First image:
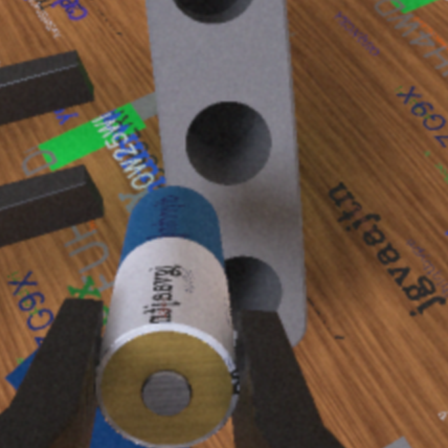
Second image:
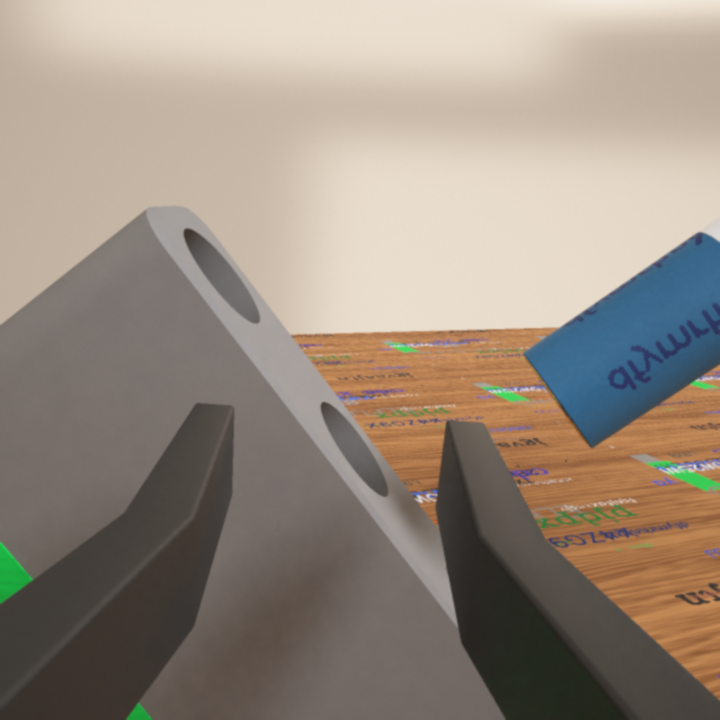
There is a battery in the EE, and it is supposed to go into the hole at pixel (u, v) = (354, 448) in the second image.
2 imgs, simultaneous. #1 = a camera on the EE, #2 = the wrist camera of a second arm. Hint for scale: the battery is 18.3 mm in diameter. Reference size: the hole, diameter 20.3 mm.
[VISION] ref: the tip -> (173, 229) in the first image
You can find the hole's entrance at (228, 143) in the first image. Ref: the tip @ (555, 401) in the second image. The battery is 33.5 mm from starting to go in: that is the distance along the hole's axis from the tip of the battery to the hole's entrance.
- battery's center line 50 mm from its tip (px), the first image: (168, 338)
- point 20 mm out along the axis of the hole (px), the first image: (233, 163)
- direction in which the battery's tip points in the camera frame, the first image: [0.00, -0.33, 0.94]
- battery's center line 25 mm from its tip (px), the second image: (693, 308)
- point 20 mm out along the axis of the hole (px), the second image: (446, 384)
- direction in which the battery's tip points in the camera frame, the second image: [-0.80, 0.58, 0.16]
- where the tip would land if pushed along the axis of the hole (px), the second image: (383, 516)
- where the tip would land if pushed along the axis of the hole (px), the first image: (175, 186)
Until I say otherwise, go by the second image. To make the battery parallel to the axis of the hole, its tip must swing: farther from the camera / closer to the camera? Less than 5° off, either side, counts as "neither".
neither
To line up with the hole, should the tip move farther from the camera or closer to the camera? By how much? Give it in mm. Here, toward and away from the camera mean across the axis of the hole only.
farther, 11 mm
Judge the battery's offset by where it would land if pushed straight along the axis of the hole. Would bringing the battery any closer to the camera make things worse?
Yes
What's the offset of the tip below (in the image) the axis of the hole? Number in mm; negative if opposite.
12
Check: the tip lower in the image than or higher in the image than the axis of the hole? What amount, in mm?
lower, 12 mm
